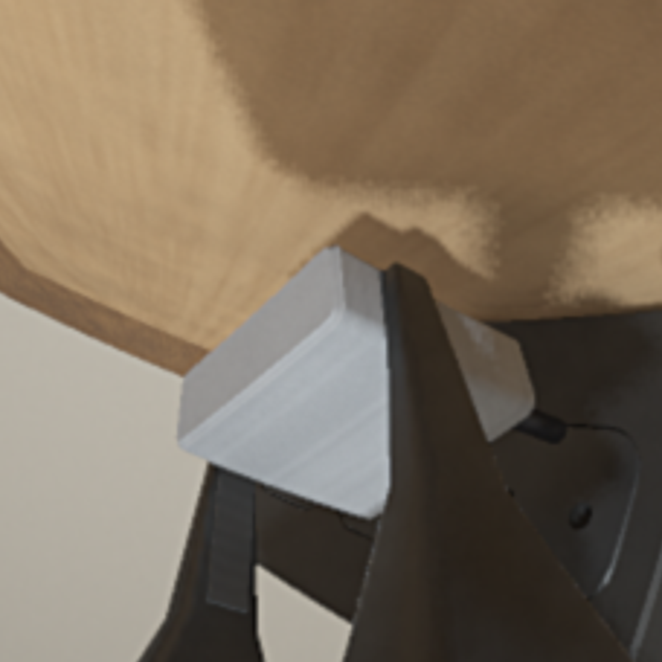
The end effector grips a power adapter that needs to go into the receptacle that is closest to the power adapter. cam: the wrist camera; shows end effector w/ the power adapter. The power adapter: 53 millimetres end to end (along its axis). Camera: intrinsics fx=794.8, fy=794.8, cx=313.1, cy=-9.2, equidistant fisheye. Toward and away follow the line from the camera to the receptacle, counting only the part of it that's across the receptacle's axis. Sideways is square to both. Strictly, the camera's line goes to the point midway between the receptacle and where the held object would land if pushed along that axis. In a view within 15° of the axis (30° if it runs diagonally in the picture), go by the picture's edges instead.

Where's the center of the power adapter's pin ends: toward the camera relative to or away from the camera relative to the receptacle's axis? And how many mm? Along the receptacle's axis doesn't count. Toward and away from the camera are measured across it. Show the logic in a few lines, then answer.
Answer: Tip at [515, 462], receptacle at [540, 508]
Gap along the axis ≈ 8.5 mm
Pushed straight in, it lands at [550, 472]
Its miss has a component of 2.4 px away from the camera
Scale that way ≈ 4.04 px/mm
Offset = 2.4 / 4.04 = 0.6 mm
Answer: 0.6 mm away
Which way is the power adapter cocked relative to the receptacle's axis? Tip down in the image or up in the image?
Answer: Down
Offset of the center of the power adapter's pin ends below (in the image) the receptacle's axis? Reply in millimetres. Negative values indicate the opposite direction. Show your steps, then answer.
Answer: Tip at [515, 462], receptacle at [540, 508]
Gap along the axis ≈ 8.5 mm
Pushed straight in, it lands at [550, 472]
Its miss has a component of 37.5 px up in the image
Scale that way ≈ 5.71 px/mm
Offset = 37.5 / 5.71 = 6.6 mm
Answer: -6.6
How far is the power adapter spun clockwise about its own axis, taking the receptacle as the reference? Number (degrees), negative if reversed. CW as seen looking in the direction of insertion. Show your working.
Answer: Across its tip, its midline runs from [465, 494] to [568, 425]
Matched to the receptacle, that would run from [469, 454] to [567, 470]
So it's rolled about 39° counterclockwise
Answer: -39
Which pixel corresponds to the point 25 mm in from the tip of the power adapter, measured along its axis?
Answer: [404, 420]
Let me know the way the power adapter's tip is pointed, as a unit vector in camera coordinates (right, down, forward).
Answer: [0.78, 0.56, 0.27]
